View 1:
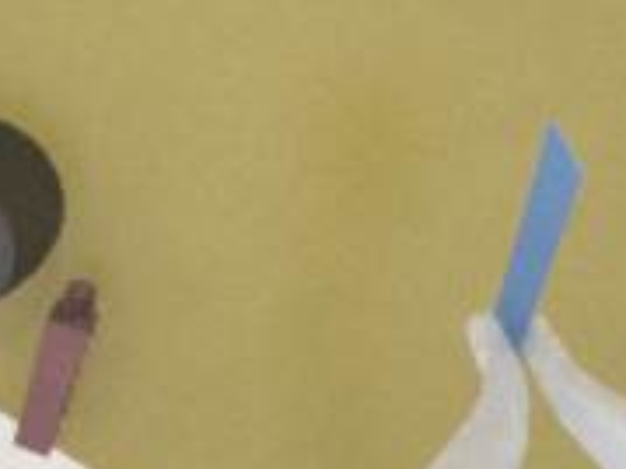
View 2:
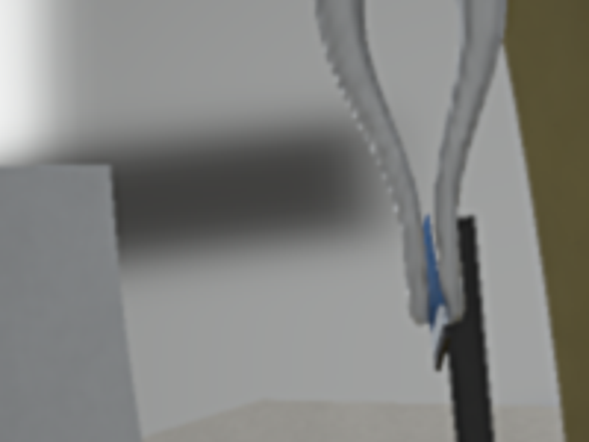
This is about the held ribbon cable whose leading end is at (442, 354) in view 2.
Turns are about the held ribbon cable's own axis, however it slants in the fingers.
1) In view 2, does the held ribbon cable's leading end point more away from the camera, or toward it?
toward
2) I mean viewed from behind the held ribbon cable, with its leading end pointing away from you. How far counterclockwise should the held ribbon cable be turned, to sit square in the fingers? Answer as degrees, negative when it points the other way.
-17
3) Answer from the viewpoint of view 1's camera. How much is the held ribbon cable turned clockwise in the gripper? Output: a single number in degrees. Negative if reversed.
-17
